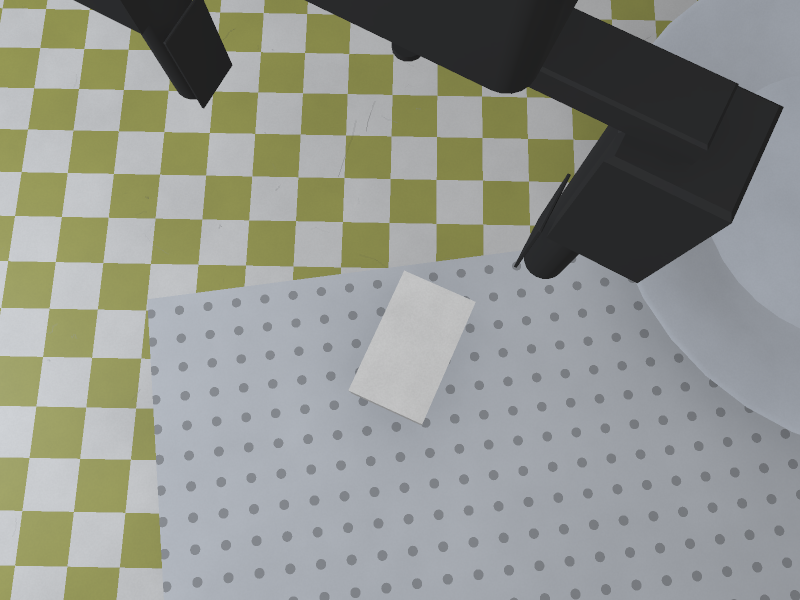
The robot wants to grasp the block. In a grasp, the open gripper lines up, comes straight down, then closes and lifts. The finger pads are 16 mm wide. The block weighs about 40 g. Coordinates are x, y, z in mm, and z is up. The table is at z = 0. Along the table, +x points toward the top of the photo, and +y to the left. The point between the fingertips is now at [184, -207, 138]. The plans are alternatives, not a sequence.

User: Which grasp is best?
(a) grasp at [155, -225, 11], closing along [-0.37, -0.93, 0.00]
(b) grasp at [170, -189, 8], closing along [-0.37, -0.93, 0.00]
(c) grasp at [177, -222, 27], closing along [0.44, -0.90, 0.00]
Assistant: (a)
